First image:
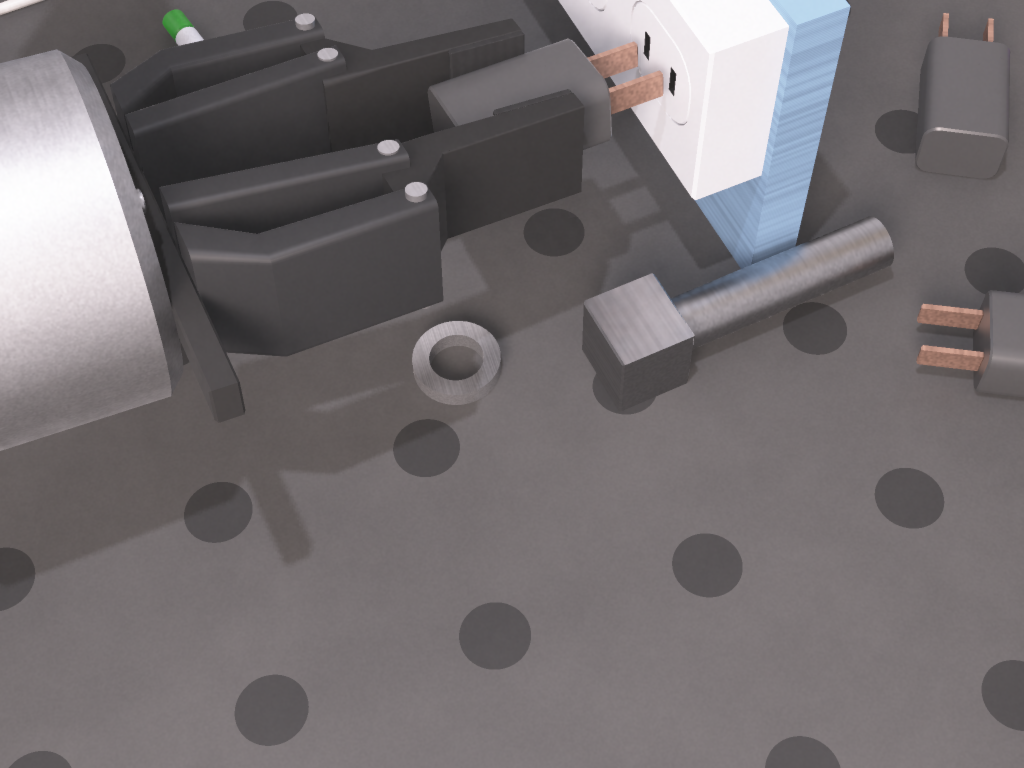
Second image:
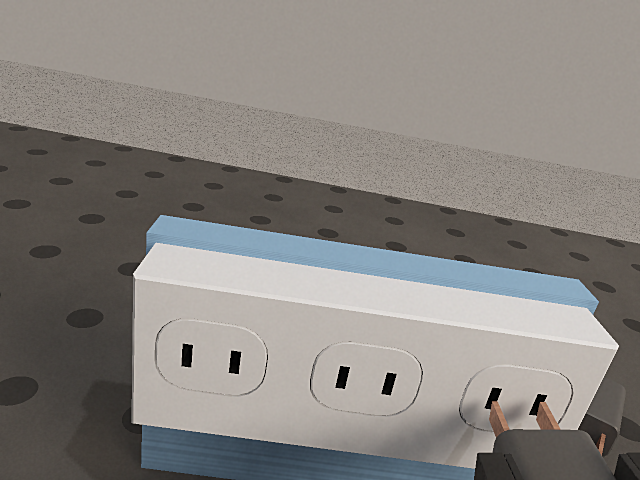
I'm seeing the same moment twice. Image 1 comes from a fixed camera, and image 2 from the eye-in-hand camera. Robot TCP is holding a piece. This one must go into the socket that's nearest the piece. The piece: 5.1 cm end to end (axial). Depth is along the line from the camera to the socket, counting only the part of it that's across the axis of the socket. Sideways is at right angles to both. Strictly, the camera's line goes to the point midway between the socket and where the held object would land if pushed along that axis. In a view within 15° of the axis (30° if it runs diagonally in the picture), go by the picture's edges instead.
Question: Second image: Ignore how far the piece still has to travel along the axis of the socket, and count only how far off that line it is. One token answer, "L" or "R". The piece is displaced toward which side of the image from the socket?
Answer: L

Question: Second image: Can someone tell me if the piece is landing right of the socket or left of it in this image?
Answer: It's landing left of it.

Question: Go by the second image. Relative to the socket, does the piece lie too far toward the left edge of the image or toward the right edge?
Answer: It lies too far toward the left edge.

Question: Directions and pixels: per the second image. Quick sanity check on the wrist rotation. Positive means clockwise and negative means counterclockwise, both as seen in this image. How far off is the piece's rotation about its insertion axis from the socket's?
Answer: -9°

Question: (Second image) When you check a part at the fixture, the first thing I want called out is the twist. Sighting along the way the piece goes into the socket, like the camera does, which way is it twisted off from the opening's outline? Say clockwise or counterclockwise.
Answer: counterclockwise
